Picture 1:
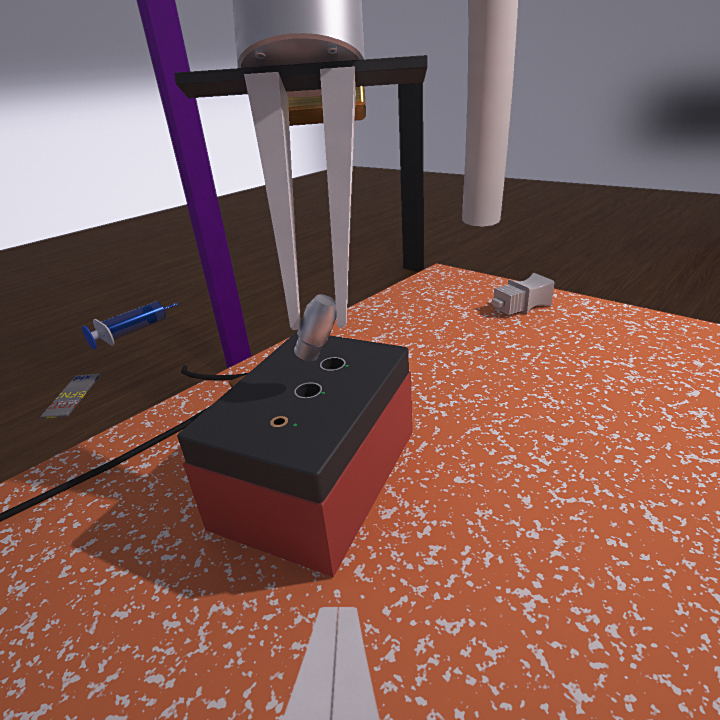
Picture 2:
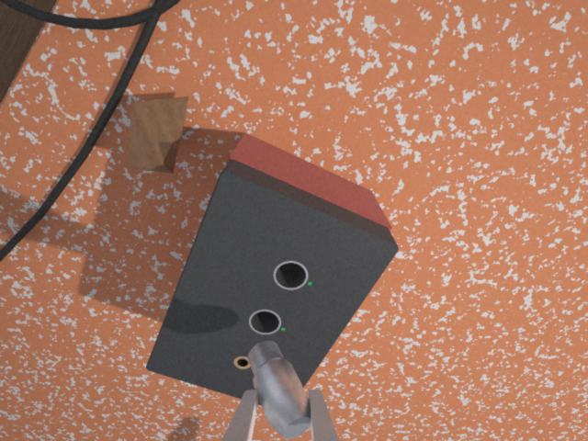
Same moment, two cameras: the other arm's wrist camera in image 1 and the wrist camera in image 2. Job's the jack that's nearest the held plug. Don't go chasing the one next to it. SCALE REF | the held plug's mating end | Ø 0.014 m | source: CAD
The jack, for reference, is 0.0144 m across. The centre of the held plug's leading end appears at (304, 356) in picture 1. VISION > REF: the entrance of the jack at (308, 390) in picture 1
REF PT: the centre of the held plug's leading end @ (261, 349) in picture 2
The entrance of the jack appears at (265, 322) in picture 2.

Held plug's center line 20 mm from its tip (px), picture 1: (315, 327)
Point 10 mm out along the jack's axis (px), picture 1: (306, 375)
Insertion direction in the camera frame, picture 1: [0.07, 0.86, 0.51]
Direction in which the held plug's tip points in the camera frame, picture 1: [-0.35, 0.78, 0.52]
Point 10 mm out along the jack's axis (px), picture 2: (263, 337)
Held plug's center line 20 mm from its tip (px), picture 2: (278, 386)
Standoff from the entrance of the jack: 20.8 mm
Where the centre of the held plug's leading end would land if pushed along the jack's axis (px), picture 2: (265, 317)
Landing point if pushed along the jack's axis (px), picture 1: (309, 387)
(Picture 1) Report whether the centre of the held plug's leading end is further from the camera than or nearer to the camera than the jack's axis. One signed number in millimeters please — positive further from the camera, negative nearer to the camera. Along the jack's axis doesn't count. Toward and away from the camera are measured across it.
+3.2
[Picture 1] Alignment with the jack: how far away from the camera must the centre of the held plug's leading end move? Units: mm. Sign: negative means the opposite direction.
-3.2
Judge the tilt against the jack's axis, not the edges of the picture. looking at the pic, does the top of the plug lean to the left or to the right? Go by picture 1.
right
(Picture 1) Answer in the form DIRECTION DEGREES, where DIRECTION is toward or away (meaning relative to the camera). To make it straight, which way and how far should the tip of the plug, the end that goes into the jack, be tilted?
toward 7.6
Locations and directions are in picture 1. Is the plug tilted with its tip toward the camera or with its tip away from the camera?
It's tilted 7.6° with its tip away from the camera.
